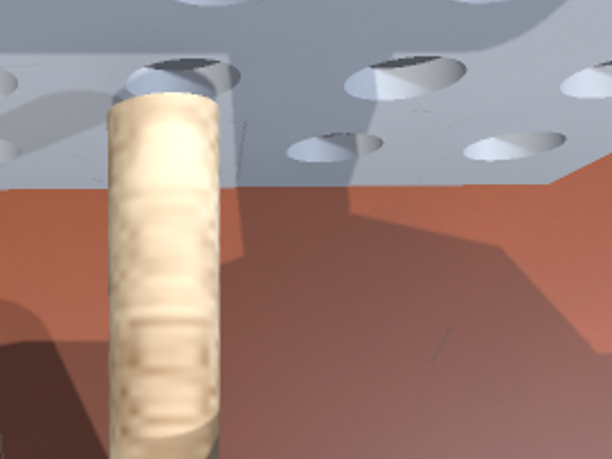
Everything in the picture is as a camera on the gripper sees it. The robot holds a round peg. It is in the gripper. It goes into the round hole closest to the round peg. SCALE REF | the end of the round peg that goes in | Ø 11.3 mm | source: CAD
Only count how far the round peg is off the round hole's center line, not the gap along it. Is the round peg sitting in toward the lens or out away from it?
in

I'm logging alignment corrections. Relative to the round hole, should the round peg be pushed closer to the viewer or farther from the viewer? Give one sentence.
It should be pushed farther from the viewer.

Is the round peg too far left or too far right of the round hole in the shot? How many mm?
Left, 2.1 mm

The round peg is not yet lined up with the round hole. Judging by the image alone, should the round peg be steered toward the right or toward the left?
Toward the right

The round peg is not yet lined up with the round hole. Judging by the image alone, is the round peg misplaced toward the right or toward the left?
Toward the left
